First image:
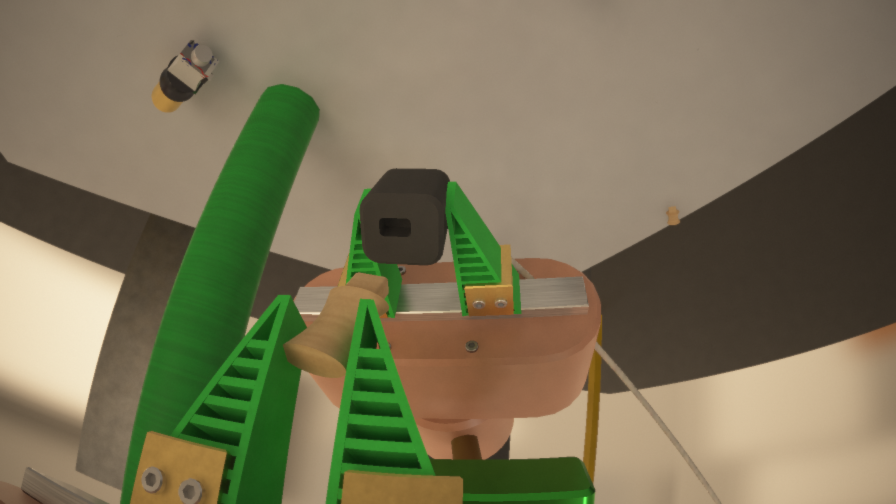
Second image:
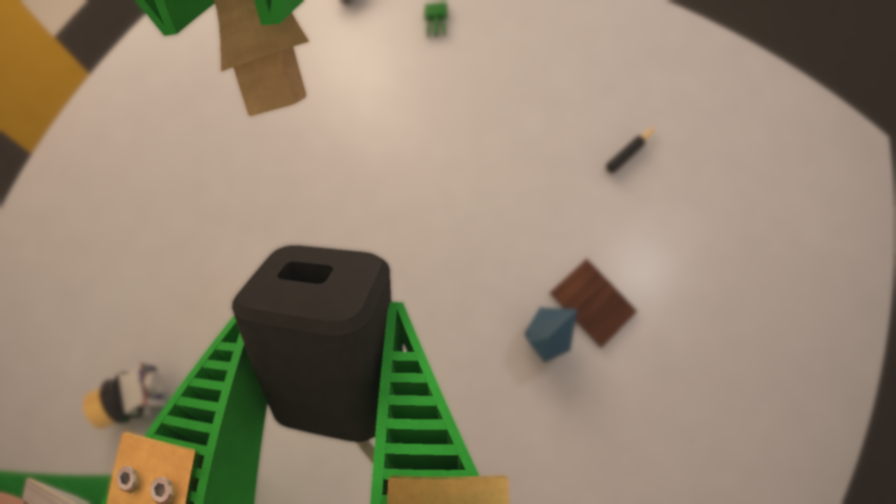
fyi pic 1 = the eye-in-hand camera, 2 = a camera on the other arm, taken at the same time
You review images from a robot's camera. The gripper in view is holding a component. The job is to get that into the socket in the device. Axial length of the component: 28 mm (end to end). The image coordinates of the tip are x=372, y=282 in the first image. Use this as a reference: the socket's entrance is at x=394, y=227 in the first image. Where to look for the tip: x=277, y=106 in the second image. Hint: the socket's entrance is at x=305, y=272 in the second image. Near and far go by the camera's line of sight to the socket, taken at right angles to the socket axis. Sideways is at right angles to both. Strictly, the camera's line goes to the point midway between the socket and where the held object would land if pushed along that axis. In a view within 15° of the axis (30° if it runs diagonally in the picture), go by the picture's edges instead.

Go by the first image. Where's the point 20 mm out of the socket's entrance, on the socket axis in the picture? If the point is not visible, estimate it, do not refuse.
x=380, y=257

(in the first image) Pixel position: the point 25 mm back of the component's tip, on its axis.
x=319, y=350

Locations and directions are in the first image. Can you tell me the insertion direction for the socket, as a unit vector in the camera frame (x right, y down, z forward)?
[0.07, -0.43, 0.90]

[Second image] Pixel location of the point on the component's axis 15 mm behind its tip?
x=250, y=8

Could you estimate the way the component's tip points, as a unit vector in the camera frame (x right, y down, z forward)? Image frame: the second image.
[0.17, 0.82, 0.55]

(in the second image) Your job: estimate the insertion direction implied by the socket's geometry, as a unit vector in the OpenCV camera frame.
[-0.04, 0.85, 0.52]

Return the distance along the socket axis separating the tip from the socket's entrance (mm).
29.8 mm

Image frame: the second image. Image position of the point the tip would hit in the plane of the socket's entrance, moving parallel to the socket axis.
x=301, y=278

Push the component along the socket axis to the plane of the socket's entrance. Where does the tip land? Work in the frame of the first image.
x=395, y=233

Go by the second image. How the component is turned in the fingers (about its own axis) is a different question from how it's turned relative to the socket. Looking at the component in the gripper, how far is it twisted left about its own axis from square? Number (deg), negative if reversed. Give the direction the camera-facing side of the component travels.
-1

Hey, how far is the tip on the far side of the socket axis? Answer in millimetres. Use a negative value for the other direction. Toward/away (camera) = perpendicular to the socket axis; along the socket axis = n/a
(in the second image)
-1.8

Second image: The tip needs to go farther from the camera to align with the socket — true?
Yes

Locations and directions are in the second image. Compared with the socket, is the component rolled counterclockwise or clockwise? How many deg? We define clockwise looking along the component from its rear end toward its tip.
0 deg

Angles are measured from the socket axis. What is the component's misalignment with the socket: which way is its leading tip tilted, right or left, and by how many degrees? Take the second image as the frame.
Right, 12 degrees

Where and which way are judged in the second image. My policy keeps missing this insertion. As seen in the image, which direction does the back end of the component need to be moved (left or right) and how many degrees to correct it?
Right, 12 degrees

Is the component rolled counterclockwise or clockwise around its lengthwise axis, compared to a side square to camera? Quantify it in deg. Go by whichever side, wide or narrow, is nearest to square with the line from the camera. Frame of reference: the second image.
Clockwise, 32 deg

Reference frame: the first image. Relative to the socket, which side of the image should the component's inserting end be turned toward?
Left

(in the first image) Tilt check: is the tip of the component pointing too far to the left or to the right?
right
